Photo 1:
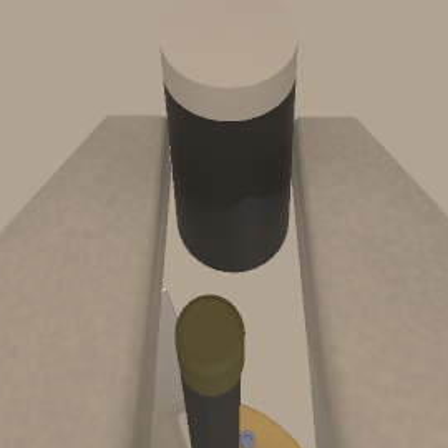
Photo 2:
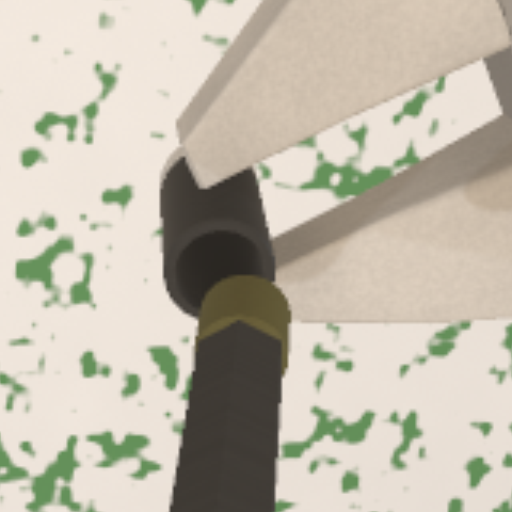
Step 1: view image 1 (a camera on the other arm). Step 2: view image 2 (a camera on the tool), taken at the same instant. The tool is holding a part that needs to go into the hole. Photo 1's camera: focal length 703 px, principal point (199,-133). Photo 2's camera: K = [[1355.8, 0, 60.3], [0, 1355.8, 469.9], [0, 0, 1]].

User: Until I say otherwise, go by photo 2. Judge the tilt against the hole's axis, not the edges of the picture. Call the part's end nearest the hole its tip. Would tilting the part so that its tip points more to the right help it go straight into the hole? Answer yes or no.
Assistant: no

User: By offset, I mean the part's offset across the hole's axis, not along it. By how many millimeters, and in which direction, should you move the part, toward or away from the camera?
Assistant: 4.6 mm away from the camera

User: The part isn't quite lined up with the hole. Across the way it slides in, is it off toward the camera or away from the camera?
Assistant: toward

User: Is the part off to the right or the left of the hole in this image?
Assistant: The right
